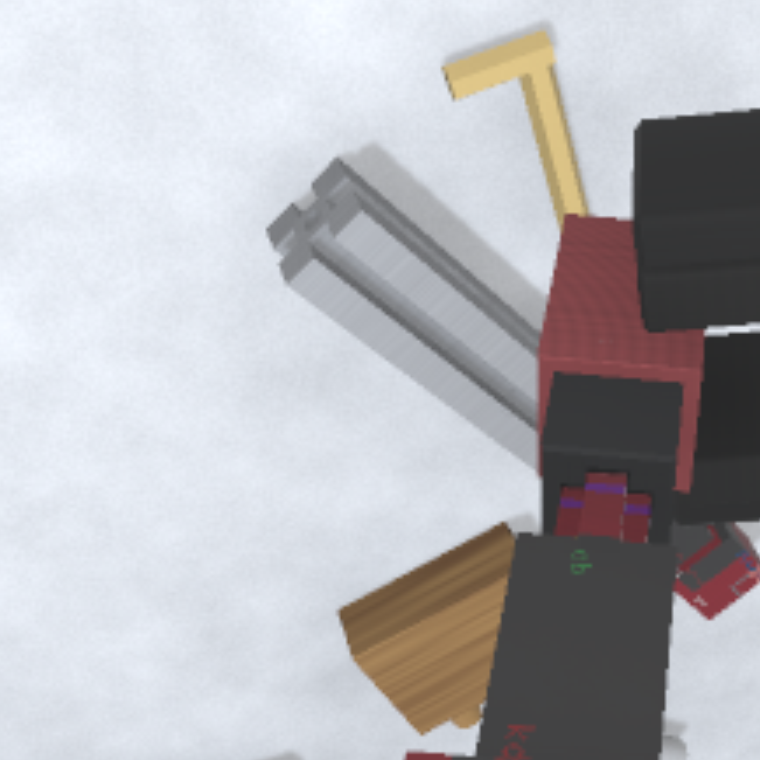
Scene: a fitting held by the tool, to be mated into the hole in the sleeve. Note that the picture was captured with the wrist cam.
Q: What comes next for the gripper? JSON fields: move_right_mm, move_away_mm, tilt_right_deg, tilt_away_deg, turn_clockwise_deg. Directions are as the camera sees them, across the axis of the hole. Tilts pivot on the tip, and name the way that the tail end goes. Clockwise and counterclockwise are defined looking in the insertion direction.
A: {"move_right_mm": 0.0, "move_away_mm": 0.0, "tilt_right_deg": 0, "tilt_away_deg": 0, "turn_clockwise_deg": 0}
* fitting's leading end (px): [606, 504]
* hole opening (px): [606, 503]
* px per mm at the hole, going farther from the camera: 8.4
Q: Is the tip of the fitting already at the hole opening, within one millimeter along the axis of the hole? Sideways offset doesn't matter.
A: yes
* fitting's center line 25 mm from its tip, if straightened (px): [575, 733]
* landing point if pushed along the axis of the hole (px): [606, 503]
